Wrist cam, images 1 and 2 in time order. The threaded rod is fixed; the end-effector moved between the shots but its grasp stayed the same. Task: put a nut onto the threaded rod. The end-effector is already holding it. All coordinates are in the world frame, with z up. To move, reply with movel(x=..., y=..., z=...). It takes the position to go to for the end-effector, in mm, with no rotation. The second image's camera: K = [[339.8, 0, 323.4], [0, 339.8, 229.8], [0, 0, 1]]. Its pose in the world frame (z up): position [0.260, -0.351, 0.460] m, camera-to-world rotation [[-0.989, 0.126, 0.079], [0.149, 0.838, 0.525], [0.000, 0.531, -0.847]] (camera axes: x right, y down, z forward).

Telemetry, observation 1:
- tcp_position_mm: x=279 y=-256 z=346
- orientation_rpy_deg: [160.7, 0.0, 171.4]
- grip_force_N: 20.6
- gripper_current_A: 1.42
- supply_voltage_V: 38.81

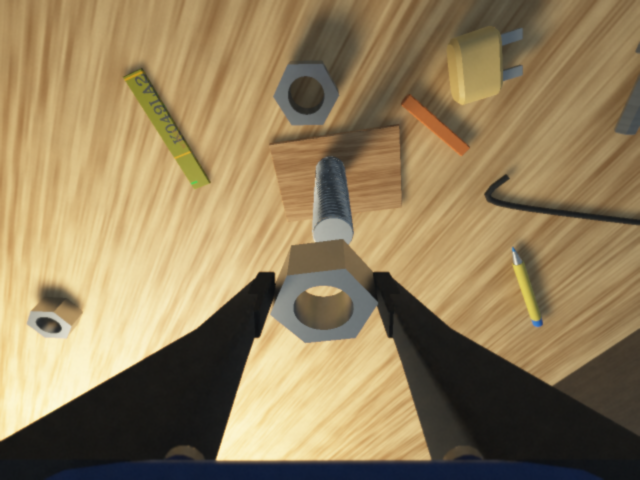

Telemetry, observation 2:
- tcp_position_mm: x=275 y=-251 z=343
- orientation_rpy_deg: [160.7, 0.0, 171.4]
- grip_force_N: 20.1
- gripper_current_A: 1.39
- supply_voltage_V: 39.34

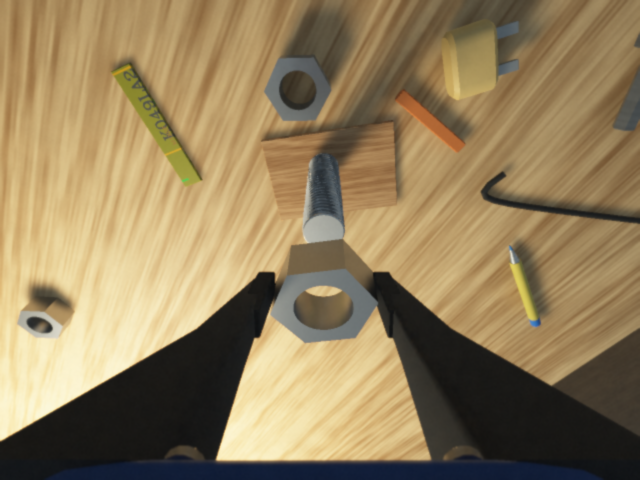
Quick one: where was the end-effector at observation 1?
x=279 y=-256 z=346
